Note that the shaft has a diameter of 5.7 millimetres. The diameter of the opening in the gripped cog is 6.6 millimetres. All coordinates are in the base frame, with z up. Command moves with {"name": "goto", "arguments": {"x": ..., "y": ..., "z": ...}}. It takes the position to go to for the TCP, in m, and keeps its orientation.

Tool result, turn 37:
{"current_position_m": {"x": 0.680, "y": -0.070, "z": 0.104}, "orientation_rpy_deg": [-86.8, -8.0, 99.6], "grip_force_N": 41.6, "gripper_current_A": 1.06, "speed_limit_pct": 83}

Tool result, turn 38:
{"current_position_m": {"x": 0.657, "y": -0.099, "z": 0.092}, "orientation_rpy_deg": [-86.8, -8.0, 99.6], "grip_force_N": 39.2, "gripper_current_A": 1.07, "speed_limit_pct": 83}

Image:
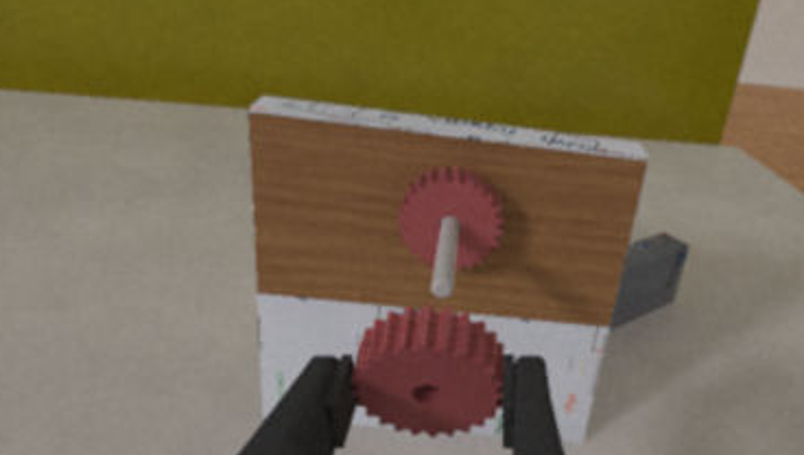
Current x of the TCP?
0.657

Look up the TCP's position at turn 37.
{"x": 0.680, "y": -0.070, "z": 0.104}
